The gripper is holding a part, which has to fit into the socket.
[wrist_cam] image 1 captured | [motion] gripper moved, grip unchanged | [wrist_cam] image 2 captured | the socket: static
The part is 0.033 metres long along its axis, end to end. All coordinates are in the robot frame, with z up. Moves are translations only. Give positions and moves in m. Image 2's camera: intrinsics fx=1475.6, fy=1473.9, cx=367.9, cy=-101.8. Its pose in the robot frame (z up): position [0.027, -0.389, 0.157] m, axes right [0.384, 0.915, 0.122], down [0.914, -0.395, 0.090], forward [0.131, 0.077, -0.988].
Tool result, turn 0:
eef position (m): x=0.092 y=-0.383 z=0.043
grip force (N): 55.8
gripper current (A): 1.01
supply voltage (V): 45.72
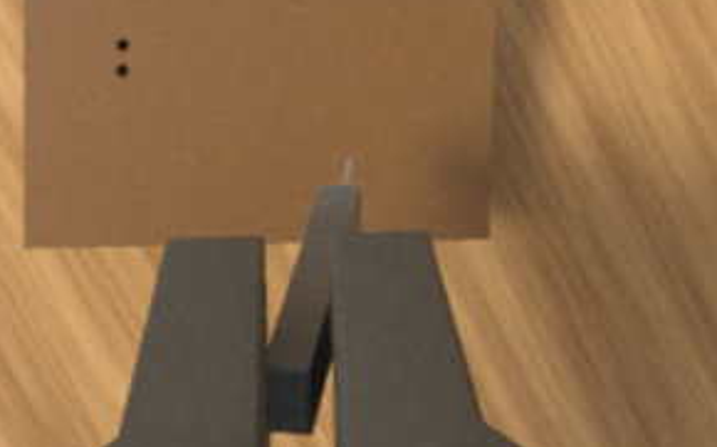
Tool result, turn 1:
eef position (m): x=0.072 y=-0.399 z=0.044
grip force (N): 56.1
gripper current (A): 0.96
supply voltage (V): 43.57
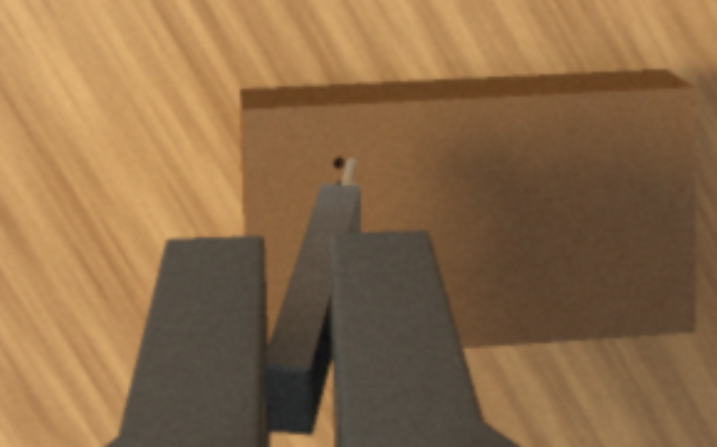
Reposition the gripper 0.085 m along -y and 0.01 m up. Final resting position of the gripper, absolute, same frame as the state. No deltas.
x=0.072 y=-0.484 z=0.054
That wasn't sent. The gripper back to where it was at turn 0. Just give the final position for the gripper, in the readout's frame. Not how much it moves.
x=0.092 y=-0.383 z=0.043
